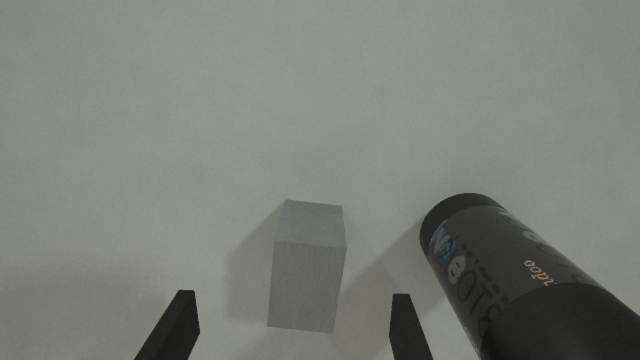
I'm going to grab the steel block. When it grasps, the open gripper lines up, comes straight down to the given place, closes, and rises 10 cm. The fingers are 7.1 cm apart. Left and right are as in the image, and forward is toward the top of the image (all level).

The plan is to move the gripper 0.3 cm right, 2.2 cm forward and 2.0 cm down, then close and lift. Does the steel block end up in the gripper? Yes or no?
Yes

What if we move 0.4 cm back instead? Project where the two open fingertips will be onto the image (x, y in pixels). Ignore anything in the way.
(199, 320) and (389, 323)

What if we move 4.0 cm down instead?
(227, 253) and (374, 255)
